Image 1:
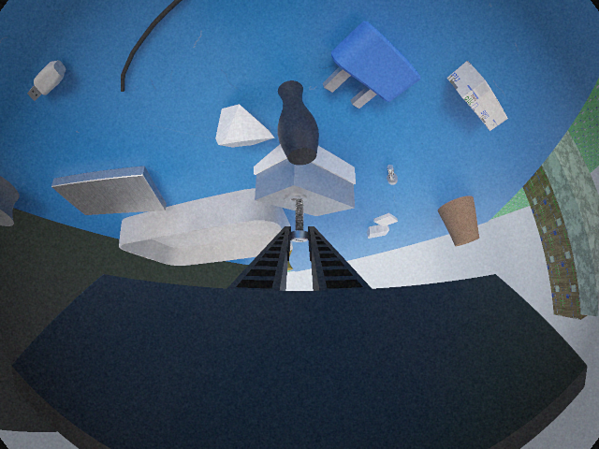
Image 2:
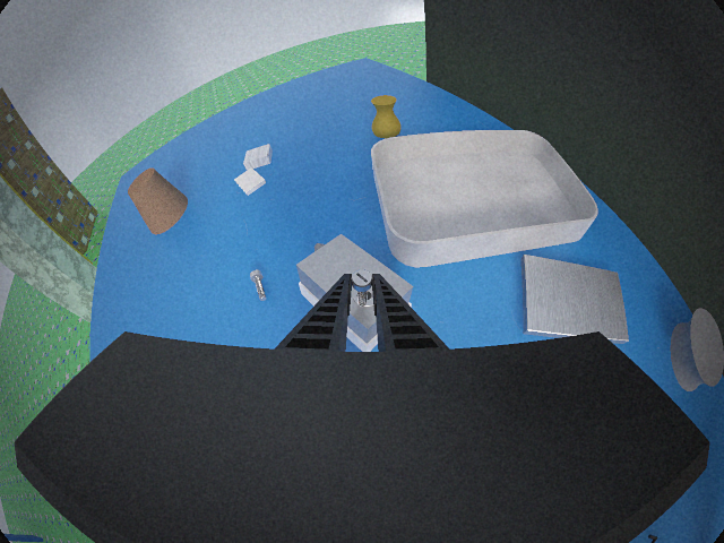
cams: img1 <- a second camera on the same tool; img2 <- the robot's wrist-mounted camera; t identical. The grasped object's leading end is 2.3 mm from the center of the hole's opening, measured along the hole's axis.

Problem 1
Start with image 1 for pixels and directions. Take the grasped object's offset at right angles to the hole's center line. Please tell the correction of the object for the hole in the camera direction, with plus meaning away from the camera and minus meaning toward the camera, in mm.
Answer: +7.2 mm
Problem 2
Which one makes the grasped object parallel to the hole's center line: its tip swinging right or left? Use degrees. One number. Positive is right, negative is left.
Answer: 0
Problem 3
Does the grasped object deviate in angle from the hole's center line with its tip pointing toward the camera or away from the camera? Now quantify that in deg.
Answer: Away, 5 deg
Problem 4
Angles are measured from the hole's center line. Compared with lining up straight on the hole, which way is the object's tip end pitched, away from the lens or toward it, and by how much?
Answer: Away from the lens, 5°
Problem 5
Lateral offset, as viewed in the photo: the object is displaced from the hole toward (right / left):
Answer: Right
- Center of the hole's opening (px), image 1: (295, 199)
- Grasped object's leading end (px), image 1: (299, 200)
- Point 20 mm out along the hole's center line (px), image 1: (295, 226)
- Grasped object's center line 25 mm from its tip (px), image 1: (299, 234)
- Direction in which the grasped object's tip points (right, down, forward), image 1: [0.00, -0.96, 0.28]
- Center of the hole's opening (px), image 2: (366, 295)
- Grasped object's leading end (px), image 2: (361, 302)
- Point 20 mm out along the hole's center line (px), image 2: (367, 276)
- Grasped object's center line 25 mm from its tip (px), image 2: (361, 281)
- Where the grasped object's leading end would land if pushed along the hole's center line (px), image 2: (361, 304)
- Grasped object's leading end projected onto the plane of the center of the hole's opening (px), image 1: (299, 196)
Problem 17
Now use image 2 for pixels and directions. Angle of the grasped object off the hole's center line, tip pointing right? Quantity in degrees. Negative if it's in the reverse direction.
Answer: 0
